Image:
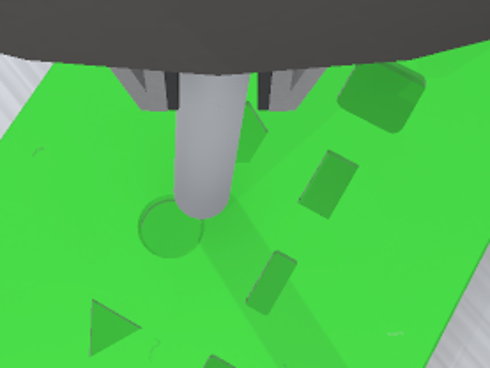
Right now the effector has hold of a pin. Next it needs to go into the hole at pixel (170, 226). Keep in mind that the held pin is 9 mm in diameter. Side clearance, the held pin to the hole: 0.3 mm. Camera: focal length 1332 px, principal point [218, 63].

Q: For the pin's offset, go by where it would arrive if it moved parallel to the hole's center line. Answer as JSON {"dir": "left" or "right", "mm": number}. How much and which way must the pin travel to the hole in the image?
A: {"dir": "left", "mm": 5.4}
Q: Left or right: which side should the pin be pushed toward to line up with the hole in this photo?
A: left
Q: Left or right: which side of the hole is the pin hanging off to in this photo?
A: right
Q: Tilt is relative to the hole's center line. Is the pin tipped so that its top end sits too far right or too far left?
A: right
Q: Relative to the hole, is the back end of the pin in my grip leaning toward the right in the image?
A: Yes
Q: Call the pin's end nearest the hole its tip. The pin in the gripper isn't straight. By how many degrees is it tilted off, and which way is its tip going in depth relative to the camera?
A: 4°, tip away from the camera
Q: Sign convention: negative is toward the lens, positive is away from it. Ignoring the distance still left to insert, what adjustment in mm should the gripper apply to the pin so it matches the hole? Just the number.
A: -4.6
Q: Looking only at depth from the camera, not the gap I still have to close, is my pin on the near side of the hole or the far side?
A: It's on the far side.
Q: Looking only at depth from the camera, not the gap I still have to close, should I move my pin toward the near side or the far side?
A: Toward the near side.
